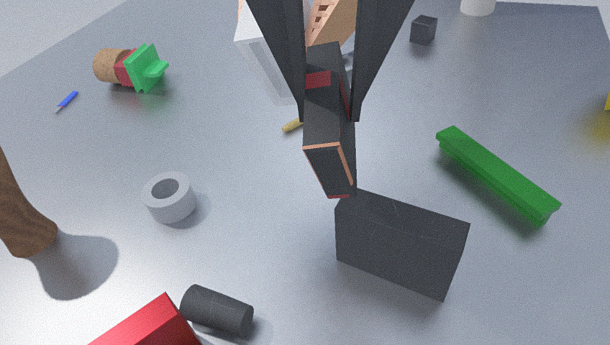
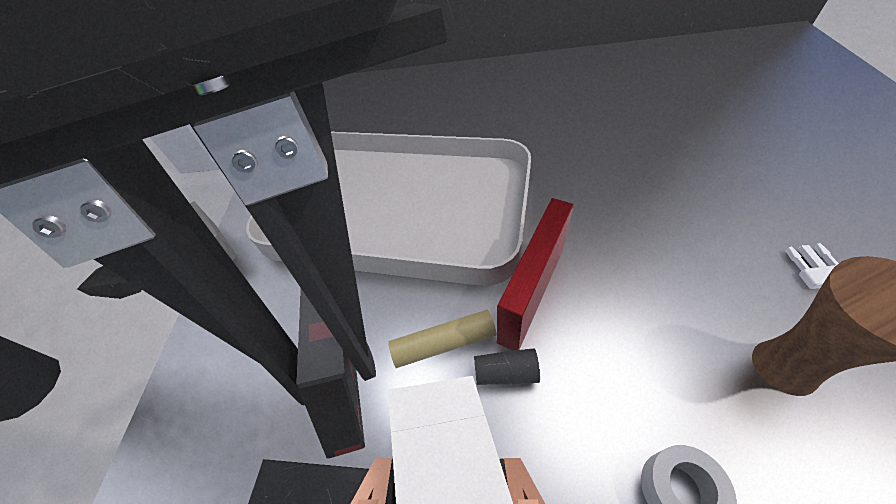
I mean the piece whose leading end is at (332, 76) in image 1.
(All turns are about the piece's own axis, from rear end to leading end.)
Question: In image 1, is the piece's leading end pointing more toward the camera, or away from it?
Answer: away
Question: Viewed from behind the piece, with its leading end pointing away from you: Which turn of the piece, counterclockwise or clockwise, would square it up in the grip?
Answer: clockwise
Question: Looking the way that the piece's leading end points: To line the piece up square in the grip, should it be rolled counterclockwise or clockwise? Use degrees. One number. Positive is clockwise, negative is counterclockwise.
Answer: 12
